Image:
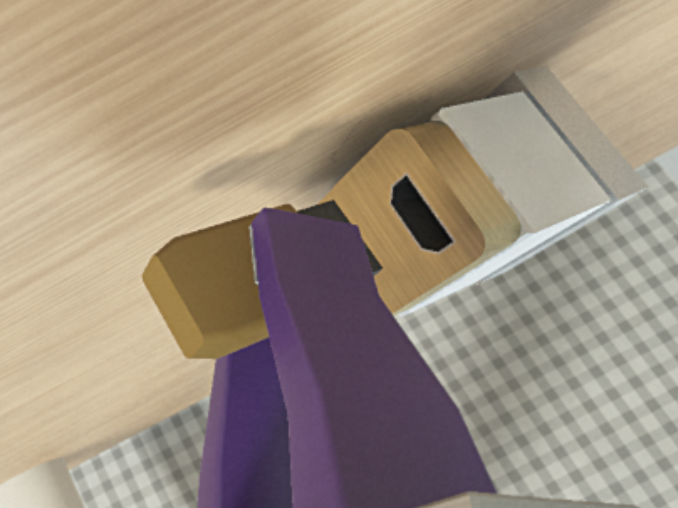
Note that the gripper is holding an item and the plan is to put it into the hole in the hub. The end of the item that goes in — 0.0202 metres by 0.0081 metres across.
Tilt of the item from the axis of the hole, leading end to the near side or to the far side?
near side
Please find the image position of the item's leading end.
[349, 242]
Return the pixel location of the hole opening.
[417, 216]
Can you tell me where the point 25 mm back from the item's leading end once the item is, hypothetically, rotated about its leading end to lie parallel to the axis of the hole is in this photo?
[272, 268]
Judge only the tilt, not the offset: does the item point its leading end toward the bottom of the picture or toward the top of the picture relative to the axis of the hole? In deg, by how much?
1 degree up
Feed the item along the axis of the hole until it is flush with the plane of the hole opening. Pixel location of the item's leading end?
[414, 219]
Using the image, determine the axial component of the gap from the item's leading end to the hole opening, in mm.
25.2
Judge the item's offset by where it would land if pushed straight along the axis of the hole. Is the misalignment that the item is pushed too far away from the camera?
Yes
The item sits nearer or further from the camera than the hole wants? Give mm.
Further, 1.2 mm.
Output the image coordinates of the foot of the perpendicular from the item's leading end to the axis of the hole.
[352, 239]
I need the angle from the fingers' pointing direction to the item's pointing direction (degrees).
61
